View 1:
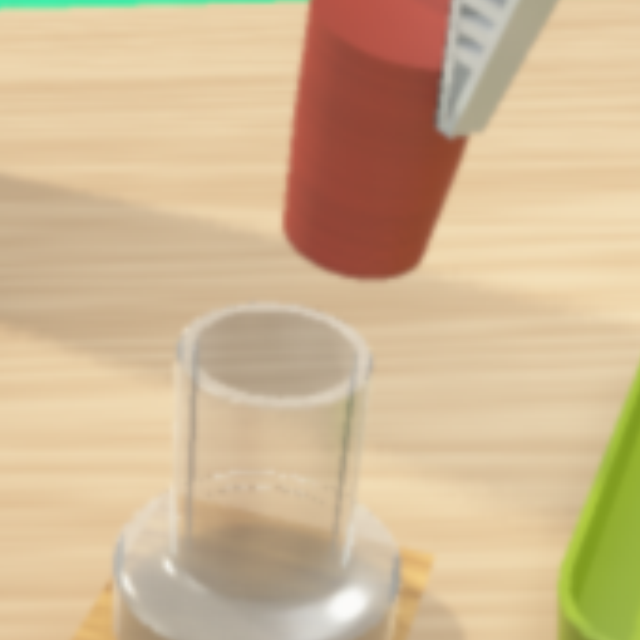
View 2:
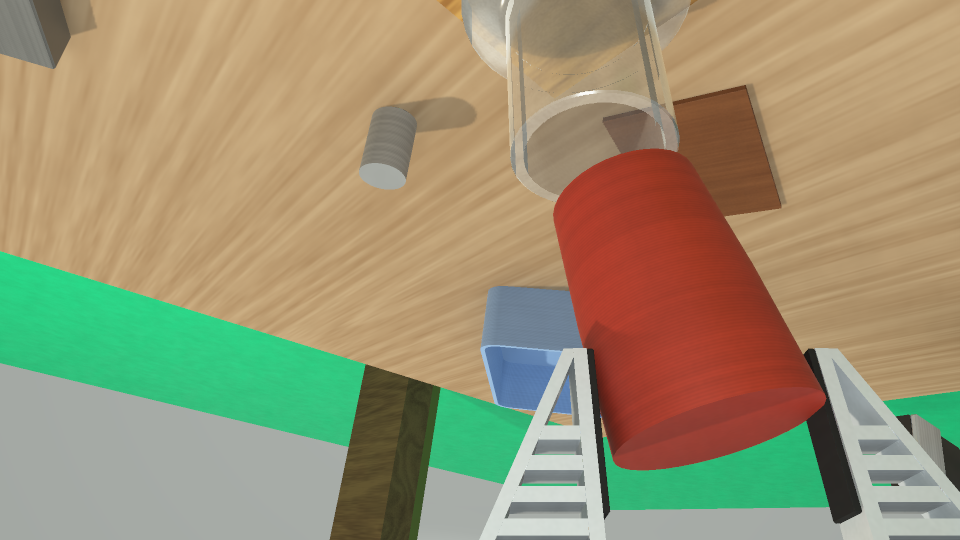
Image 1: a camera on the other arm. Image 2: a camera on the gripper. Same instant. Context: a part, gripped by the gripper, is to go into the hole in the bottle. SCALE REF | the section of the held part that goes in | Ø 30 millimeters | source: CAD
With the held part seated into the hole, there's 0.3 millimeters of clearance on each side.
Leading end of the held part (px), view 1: (354, 233)
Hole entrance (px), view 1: (276, 351)
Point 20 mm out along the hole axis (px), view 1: (283, 257)
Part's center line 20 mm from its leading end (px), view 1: (376, 142)
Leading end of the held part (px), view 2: (623, 199)
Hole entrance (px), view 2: (593, 154)
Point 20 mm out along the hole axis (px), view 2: (602, 228)
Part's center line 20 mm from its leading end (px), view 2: (660, 291)
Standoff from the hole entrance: 23.4 mm
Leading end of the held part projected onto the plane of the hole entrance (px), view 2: (610, 108)
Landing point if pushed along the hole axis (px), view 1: (343, 341)

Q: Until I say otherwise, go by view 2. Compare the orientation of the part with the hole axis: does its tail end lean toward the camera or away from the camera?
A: Away

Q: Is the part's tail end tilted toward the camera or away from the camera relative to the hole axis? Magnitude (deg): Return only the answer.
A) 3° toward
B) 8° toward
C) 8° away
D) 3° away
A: D

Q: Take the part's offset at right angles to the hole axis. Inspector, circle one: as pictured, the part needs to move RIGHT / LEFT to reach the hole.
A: Left

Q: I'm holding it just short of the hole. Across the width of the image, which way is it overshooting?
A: To the right.

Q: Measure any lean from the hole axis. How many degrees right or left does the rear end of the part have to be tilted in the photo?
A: 11° left.

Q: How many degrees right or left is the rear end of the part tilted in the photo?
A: 11° right.

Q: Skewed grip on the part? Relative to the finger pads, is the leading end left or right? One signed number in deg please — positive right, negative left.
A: -11

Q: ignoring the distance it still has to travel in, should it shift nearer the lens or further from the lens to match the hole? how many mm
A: further from the lens, 12.9 mm

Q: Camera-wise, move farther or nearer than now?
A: Farther

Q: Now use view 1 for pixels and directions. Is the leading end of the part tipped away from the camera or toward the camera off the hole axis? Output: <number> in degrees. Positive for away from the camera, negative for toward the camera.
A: 10

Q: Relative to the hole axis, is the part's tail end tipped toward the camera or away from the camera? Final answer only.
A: Toward
